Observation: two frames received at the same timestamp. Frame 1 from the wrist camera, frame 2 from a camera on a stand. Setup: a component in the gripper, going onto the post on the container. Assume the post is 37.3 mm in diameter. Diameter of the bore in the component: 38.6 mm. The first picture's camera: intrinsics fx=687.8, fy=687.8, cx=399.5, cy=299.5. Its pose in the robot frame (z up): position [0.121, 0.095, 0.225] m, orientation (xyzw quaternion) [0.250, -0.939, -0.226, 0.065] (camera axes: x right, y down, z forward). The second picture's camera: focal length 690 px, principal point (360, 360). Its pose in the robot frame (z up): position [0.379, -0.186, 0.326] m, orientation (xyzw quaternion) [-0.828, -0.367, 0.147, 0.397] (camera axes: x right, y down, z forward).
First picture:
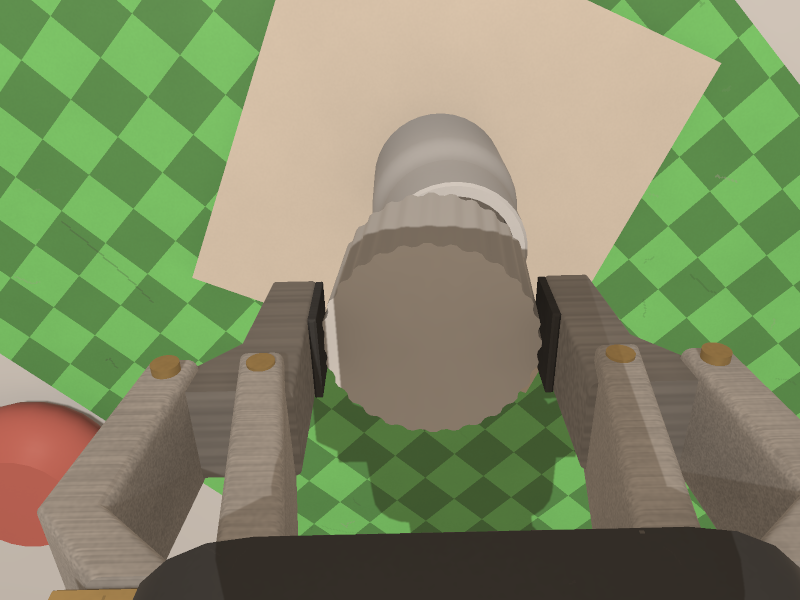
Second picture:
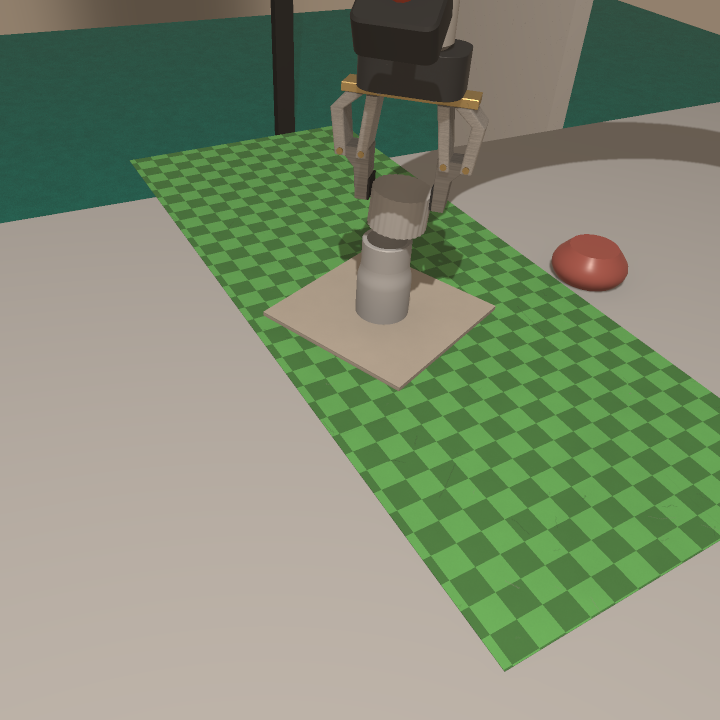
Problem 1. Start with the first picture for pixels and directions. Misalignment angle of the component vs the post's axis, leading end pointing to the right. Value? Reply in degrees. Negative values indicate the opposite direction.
4
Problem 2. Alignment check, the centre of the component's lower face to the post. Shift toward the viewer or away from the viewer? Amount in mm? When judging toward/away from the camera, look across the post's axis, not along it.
0 mm
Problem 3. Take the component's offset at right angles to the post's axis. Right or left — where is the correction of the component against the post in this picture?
Right
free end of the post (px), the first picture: (453, 254)
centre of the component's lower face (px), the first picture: (433, 281)
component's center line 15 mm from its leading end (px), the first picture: (432, 311)
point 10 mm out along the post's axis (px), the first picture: (456, 271)
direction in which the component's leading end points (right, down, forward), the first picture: [0.07, -0.46, 0.88]
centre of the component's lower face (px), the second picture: (396, 223)
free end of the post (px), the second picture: (387, 238)
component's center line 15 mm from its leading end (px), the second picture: (399, 205)
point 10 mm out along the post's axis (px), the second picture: (388, 226)
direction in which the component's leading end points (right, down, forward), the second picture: [-0.12, 0.75, 0.65]
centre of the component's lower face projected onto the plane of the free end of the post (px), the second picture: (395, 239)
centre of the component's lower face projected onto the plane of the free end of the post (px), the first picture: (431, 259)
